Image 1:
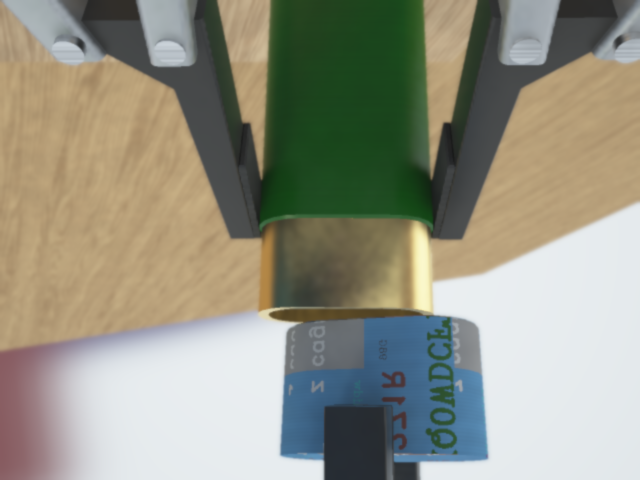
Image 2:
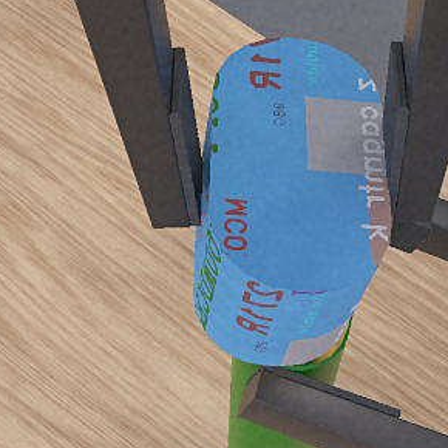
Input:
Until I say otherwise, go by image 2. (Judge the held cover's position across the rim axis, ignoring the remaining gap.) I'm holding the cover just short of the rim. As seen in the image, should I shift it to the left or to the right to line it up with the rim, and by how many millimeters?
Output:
To the right, 6 mm
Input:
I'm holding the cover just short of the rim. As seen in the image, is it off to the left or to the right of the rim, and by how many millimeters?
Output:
To the left, 6 mm
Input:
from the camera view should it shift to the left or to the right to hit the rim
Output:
to the right
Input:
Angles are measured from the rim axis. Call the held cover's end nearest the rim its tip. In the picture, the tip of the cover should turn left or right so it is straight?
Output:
right
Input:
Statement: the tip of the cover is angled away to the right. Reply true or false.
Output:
false
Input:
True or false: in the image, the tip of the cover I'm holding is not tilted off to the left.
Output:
False
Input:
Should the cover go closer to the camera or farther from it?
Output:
Farther
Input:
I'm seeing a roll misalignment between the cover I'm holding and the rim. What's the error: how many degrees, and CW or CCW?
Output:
14° CCW
